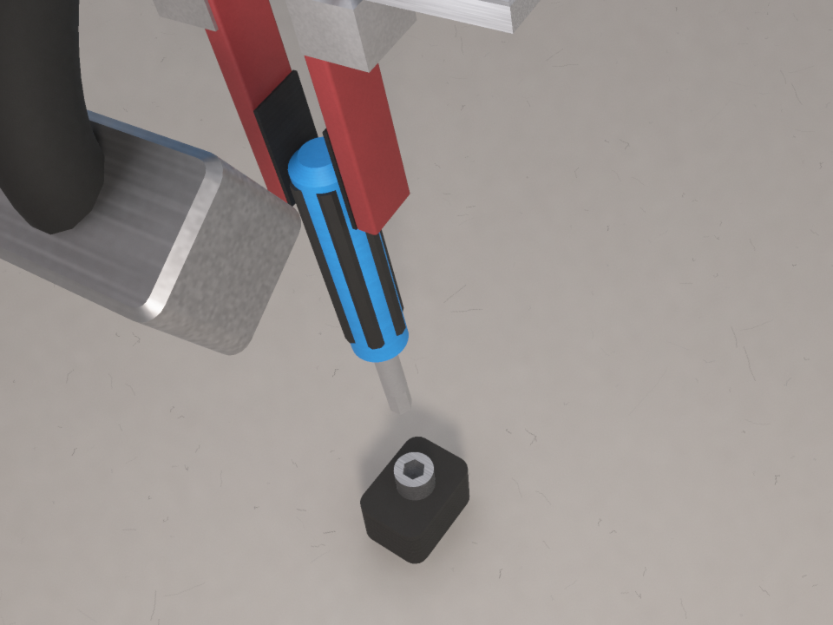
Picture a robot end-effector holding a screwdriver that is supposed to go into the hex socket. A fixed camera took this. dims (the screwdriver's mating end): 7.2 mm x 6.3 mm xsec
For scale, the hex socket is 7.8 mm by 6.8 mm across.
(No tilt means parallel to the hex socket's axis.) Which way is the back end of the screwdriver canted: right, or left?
It's canted left.

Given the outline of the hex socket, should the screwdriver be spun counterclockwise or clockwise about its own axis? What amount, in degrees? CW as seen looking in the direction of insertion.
clockwise, 3°

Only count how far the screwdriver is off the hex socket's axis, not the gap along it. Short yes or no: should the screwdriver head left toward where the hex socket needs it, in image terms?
No

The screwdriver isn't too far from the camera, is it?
No, it isn't.

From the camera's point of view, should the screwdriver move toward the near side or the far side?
Toward the far side.

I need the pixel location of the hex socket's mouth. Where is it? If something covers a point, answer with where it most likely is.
[413, 469]

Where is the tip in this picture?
[401, 405]

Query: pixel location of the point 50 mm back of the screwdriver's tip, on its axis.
[367, 300]

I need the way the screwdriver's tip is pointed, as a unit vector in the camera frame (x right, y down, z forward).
[0.17, 0.62, 0.76]

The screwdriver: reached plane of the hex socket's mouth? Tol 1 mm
no

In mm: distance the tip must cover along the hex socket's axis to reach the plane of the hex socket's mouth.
38.4 mm

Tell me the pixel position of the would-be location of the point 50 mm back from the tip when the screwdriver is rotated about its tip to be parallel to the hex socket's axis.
[385, 297]

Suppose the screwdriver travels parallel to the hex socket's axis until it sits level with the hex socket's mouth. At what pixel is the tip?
[411, 472]
